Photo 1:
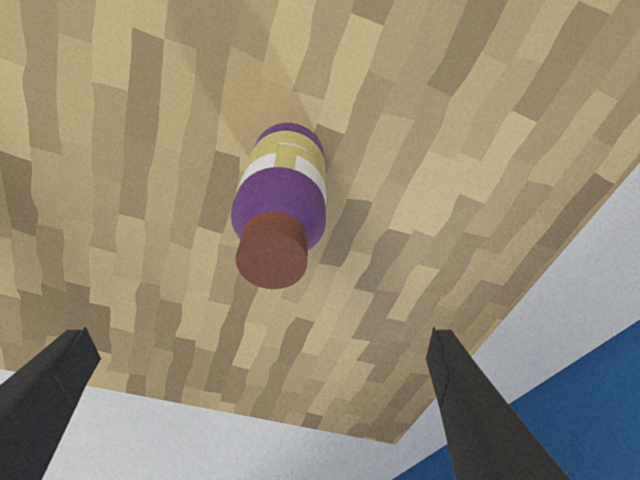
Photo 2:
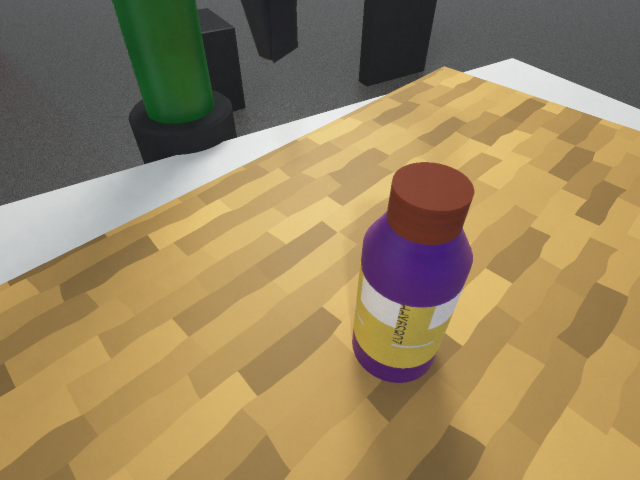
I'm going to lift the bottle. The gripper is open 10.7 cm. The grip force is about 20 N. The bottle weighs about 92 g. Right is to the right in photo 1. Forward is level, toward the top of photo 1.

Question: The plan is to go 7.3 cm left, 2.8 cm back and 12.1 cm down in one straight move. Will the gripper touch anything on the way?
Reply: Yes
